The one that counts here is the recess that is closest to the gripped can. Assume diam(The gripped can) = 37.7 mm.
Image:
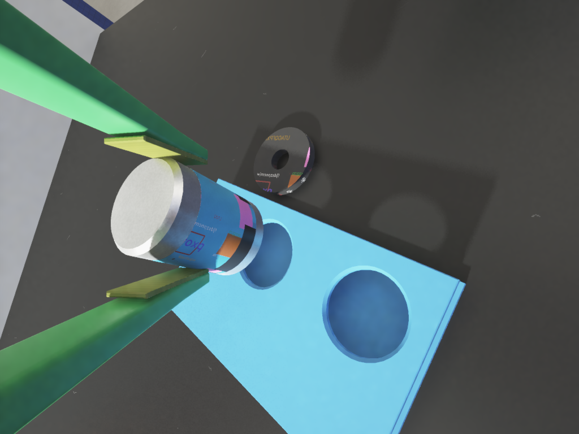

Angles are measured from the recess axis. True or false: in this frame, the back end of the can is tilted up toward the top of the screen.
True
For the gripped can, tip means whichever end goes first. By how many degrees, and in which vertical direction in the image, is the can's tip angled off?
3° down
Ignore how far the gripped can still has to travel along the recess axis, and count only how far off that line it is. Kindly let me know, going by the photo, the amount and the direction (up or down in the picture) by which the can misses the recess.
Up, 4.4 mm
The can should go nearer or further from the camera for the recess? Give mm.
Further, 9.4 mm.
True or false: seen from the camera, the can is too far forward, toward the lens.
True
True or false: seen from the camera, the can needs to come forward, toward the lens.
False
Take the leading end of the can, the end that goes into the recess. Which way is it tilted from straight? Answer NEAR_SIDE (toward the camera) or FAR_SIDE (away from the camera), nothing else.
FAR_SIDE
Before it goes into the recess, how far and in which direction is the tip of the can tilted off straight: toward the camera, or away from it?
4° away from the camera
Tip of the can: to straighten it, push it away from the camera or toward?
Toward
